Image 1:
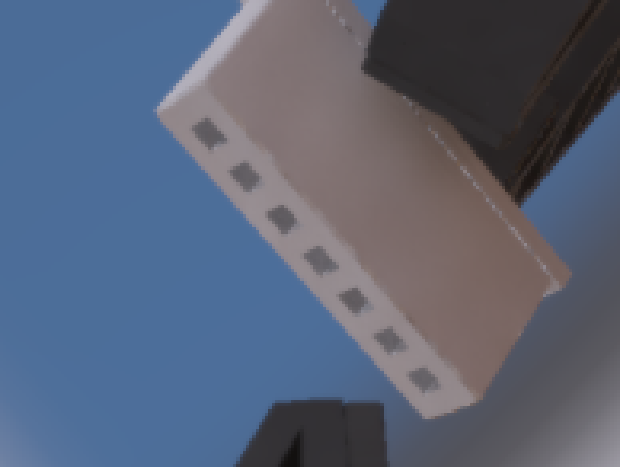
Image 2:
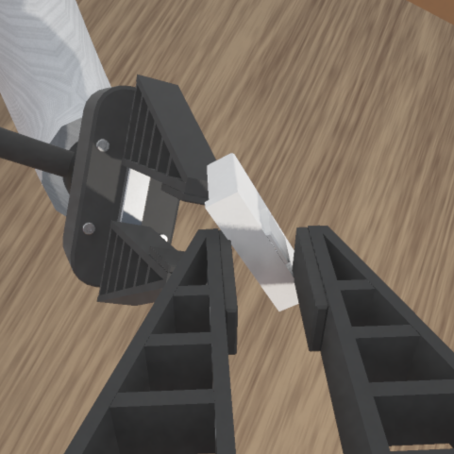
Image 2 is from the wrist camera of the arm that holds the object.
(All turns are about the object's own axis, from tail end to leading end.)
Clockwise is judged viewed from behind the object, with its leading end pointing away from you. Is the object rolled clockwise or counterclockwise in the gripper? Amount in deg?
29.1 deg counterclockwise
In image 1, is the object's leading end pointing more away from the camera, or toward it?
Toward
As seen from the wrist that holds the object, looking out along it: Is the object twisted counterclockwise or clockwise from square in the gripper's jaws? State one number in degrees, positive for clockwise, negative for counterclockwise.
-29.1
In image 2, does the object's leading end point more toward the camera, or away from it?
Away
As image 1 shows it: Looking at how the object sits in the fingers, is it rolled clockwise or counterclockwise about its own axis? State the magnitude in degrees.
29.1 deg clockwise
